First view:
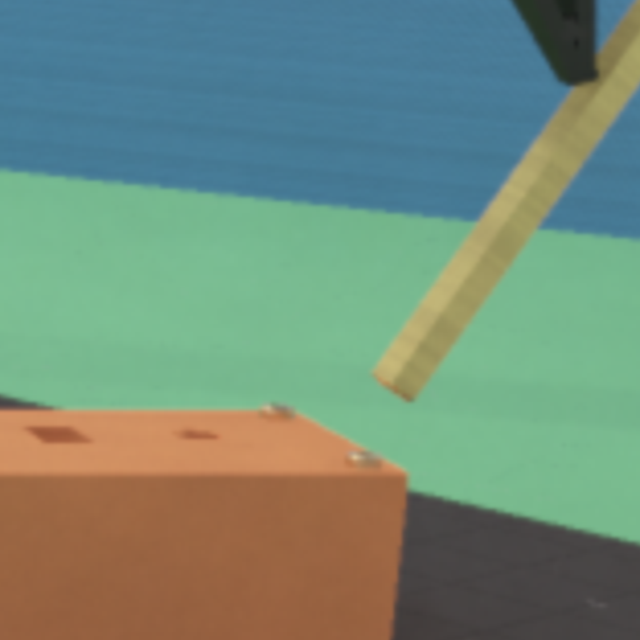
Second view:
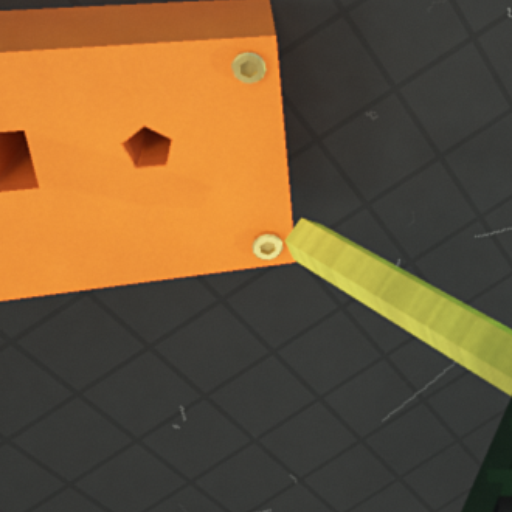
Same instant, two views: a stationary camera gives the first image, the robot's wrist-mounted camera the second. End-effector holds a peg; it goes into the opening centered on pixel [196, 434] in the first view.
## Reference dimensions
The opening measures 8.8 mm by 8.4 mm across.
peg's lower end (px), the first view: (392, 390)
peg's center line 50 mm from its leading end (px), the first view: (573, 134)
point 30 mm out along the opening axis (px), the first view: (212, 257)
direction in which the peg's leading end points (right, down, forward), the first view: [-0.56, 0.82, 0.12]
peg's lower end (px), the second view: (302, 237)
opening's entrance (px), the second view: (148, 148)
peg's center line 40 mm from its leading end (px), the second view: (458, 329)
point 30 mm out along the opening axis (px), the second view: (124, 229)
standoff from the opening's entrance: 11.1 mm
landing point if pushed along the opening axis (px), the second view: (297, 209)
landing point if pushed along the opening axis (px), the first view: (385, 456)

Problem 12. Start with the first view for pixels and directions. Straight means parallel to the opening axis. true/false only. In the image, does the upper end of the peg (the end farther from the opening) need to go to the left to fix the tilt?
true

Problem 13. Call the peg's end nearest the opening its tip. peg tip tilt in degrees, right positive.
-29.6

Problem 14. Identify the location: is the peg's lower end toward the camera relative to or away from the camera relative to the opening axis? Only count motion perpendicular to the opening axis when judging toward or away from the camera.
toward

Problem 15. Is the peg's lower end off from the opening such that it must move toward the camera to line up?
no

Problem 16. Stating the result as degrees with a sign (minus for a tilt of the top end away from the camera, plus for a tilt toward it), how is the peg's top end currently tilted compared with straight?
-14.6°

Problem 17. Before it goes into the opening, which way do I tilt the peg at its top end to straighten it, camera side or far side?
Camera side
